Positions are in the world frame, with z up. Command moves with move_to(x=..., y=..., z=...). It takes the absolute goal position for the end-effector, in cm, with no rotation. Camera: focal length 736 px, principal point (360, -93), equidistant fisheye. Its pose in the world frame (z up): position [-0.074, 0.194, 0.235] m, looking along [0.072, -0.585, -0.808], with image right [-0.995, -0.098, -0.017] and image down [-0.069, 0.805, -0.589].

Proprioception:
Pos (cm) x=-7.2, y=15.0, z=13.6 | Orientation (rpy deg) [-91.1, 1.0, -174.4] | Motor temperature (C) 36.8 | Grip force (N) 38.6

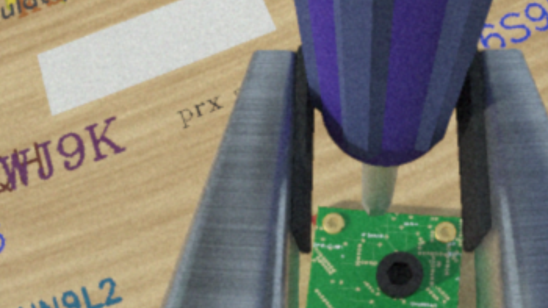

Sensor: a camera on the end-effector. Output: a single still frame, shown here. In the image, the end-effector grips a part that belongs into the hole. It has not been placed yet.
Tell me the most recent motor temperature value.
36.8 C
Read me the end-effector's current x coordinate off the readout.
-7.2 cm
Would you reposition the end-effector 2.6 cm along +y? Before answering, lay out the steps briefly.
Now at x=-7.2, y=15.0, z=13.6
Move by x=0.0, y=2.6, z=0.0
x: -7.2 + 0.0 = -7.2
y: 15.0 + 2.6 = 17.6
z: 13.6 + 0.0 = 13.6
Answer: move_to(x=-7.2, y=17.6, z=13.6)
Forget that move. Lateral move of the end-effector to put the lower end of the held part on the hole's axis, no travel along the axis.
move_to(x=-8.0, y=16.2, z=13.6)
